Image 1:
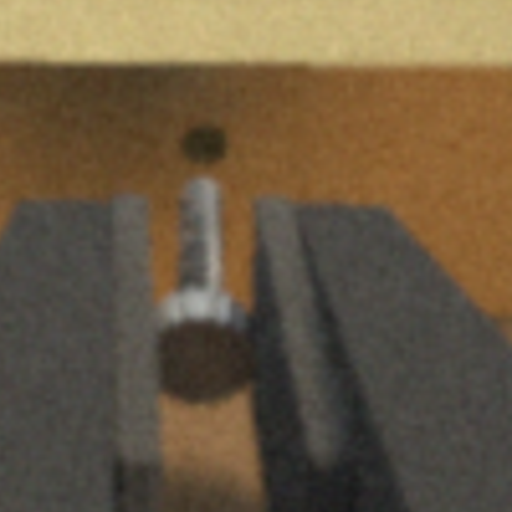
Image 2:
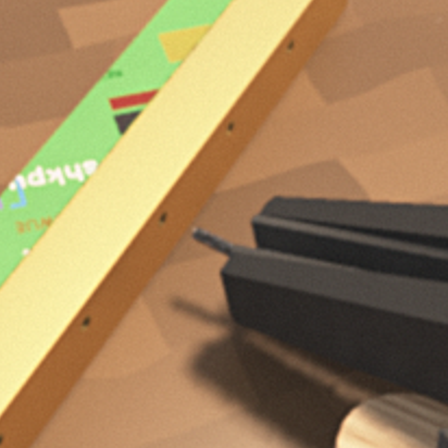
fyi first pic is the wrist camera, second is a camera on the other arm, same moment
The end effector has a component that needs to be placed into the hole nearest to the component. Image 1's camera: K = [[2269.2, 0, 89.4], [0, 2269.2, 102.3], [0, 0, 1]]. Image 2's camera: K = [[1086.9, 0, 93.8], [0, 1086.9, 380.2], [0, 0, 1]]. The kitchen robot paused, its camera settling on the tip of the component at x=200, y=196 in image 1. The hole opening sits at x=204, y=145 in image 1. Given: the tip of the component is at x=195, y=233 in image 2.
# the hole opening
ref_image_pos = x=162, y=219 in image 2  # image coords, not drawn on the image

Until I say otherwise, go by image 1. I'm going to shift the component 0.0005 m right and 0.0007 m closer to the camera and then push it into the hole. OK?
No. That move goes the wrong way. Swing the component's rear end 2.2 degrees right and 2.0 degrees closer to the camera, pivoting on its tip. Shift the component 0.0005 m right and 0.0007 m farther from the camera. Then slide it straight in.
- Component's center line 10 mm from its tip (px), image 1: x=200, y=283
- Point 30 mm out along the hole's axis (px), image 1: x=222, y=402
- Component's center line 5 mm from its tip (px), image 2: x=216, y=243
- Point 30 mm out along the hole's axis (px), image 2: x=294, y=274
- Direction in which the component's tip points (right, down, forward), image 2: [-0.84, -0.46, 0.30]
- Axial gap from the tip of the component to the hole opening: 0.0079 m
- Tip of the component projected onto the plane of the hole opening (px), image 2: x=161, y=219
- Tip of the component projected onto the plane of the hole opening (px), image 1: x=197, y=137
